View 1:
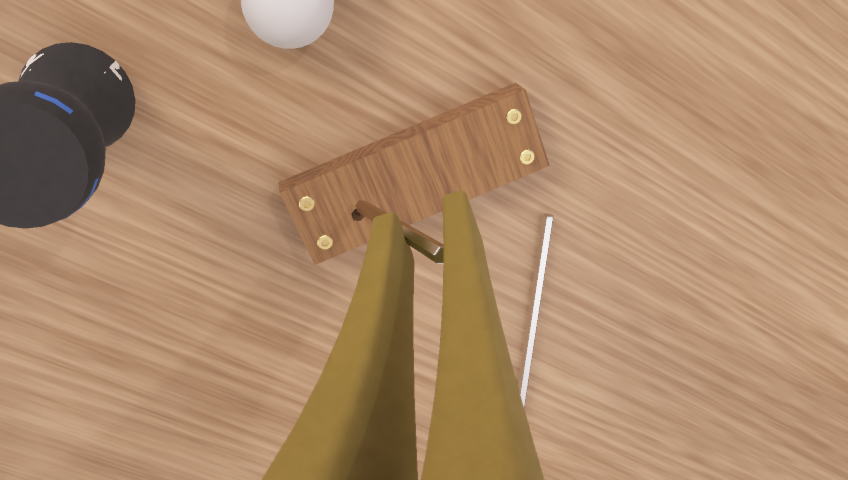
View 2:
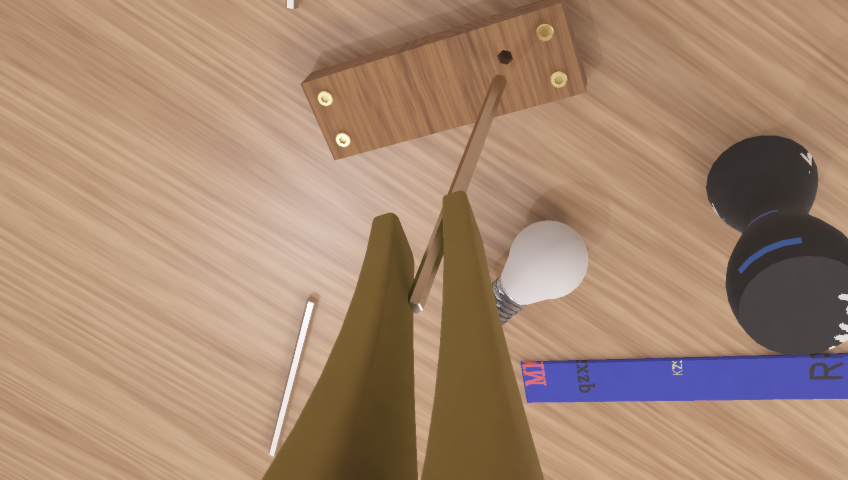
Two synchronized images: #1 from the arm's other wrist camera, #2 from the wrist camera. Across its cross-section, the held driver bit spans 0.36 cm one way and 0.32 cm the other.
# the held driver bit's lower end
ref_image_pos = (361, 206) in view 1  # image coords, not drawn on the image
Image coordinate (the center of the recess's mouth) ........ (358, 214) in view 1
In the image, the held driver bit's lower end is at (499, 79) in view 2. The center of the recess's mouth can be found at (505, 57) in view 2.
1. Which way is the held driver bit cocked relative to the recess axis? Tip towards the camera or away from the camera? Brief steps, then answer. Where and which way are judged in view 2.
Tip at (499, 79)
50 mm back along its center line: (450, 210)
If it were straight, that would be at (470, 165)
The difference has a component of 52.8 px away from the camera
At about 4.33 px/mm, that's 52.8 / 4.33 = 12.2 mm
Its tail end leans asin(12.2 / 50) = 14° that way, so its tip points towards the camera
So: Towards
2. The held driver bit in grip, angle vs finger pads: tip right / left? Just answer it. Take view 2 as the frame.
Right
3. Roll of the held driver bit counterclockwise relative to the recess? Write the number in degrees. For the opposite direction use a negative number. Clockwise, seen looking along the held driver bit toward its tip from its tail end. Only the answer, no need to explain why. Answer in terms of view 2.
-1
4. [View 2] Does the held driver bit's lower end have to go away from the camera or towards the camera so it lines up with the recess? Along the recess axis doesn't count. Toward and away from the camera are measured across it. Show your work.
View 2: tip at (499, 79), recess at (505, 57)
View 1: tip at (361, 206), recess at (358, 214)
Let g be the gap along the axis, d the offset away from view 2's camera, and s the offset to the right in view 2
s ≈ 0.6 mm
In view 2 it looks 5.5 mm out along the axis: 0.33 g + 0.94 d = 5.5
In view 1 it looks -1.9 mm out along the axis: 0.37 g - 0.8 d - 0.47 s = -1.9
Solving: g = 4.7 mm, d = 4.2 mm
So: Towards
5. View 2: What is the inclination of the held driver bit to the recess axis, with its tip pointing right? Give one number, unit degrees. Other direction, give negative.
1
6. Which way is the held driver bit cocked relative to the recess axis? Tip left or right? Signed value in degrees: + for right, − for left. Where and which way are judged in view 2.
1
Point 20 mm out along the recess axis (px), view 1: (367, 242)
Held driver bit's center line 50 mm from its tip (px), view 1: (406, 233)
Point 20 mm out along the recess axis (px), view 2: (495, 84)
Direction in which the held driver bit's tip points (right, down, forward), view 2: [0.27, -0.69, 0.67]
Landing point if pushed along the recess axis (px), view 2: (502, 73)
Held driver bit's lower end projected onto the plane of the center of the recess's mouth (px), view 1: (359, 200)
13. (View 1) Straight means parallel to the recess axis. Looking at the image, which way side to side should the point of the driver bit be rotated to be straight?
Right
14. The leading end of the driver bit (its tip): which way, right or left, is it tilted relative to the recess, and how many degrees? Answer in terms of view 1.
Left, 8°
